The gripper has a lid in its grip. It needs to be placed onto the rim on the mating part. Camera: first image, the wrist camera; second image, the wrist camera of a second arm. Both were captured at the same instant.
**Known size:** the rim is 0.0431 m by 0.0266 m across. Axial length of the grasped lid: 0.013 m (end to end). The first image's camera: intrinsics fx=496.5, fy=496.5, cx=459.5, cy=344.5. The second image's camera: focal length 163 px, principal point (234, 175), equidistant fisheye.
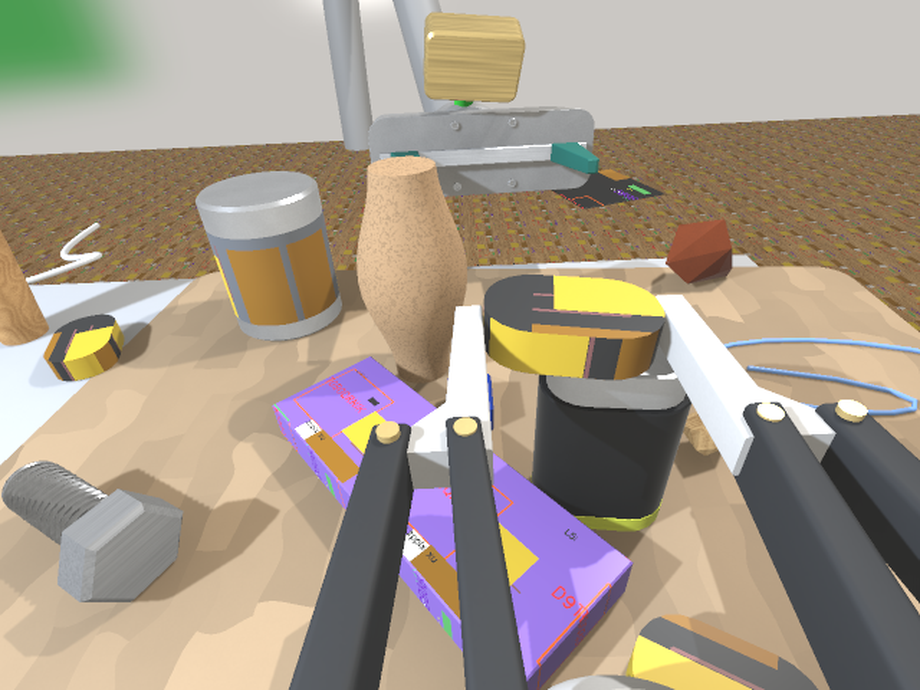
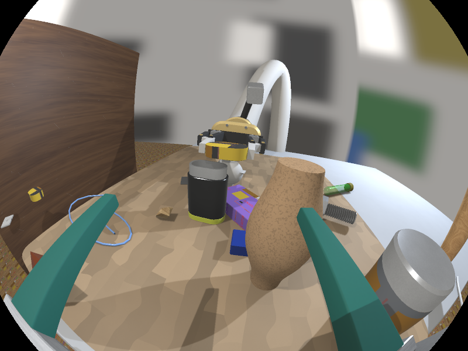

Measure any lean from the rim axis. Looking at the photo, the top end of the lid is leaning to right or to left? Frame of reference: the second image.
left

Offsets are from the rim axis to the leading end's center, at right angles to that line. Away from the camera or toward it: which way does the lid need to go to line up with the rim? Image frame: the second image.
toward

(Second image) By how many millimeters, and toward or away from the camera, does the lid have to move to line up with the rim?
4.8 mm toward the camera.

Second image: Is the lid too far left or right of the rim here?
right

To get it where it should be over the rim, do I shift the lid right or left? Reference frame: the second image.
left

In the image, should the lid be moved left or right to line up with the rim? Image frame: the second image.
Left
